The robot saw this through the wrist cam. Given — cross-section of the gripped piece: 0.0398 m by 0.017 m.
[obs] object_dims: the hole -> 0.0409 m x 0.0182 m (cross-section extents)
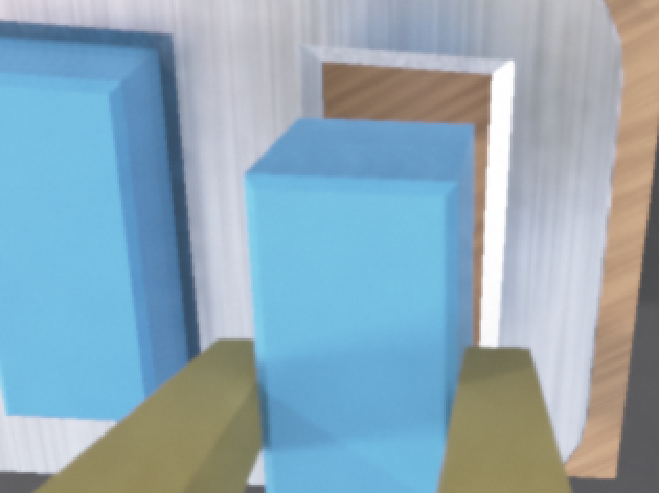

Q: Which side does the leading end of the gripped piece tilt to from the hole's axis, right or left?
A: Right
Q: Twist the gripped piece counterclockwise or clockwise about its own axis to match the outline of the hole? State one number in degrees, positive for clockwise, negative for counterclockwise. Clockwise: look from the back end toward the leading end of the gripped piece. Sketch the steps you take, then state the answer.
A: Across its leading end, its midline runs from (319, 305) to (463, 309)
Matched to the hole, that would run from (319, 302) to (463, 312)
So it's rolled about 2° counterclockwise
So: 2
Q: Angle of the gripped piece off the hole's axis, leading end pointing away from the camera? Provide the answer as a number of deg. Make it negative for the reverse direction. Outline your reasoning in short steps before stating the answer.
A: If it were straight, the gripped piece would be seen about 29° from end-on
It's seen about 22° from end-on
Its back end leans 29 - 22 = 7° toward the camera, so its leading end points away from the camera
So: 7
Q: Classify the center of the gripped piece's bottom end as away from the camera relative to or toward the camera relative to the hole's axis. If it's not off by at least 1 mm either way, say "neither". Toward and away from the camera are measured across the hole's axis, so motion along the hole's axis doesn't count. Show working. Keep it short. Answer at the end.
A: Leading end at (392, 307), hole at (404, 247)
Gap along the axis ≈ 12.2 mm
Pushed straight in, it lands at (404, 258)
Its miss has a component of 10.1 px away from the camera
Scale that way ≈ 7.86 px/mm
Offset = 10.1 / 7.86 = 1.3 mm
So: Away
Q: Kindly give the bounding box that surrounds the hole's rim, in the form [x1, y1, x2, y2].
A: [319, 64, 493, 403]
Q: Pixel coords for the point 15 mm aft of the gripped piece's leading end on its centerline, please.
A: (372, 364)
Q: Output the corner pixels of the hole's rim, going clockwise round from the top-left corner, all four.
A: (319, 64), (493, 78), (477, 403), (328, 394)
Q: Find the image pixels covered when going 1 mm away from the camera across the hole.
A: 7.9
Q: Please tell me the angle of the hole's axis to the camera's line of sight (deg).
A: 26°
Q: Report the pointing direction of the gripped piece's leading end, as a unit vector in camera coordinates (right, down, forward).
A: [-0.03, -0.39, 0.92]
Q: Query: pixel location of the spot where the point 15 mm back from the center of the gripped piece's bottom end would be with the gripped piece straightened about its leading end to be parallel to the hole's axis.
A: (372, 381)
